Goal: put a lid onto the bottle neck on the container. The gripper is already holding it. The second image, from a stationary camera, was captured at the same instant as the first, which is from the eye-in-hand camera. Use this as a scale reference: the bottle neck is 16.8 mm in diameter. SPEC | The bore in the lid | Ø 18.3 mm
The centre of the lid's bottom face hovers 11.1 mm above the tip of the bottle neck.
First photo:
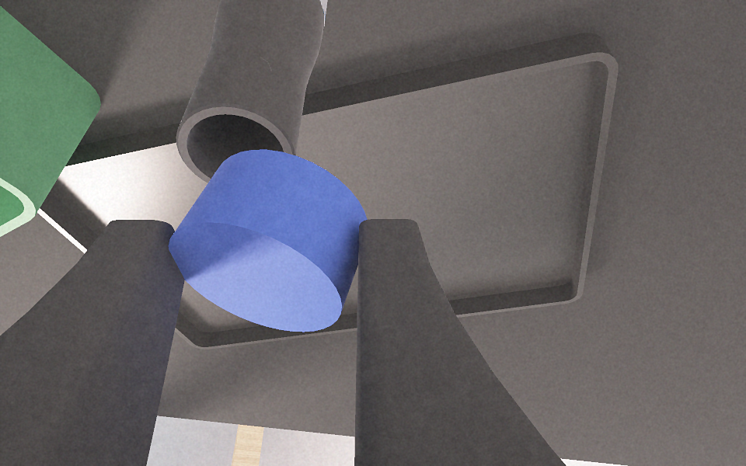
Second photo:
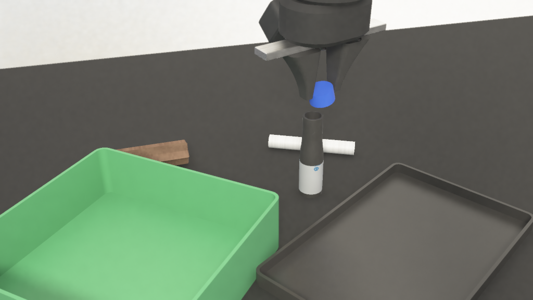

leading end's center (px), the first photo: (291, 211)
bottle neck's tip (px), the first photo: (236, 154)
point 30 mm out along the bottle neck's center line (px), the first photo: (185, 343)
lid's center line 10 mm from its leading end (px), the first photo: (260, 272)
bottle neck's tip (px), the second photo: (312, 115)
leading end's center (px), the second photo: (322, 100)
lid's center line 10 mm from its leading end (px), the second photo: (320, 90)
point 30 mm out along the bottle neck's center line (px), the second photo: (314, 81)
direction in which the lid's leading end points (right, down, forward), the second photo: [0.21, 0.75, 0.62]
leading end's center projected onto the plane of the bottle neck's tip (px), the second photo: (321, 112)
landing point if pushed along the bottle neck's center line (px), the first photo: (299, 154)

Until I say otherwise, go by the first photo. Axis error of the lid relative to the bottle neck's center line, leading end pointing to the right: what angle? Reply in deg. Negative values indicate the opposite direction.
14

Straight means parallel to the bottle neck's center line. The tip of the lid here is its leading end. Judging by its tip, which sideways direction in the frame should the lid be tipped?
Left

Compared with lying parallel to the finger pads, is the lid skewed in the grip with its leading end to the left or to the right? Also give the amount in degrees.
15° right

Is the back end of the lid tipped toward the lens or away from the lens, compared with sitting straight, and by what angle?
Away from the lens, 6°

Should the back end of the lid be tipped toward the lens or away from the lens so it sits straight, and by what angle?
Toward the lens, 6°
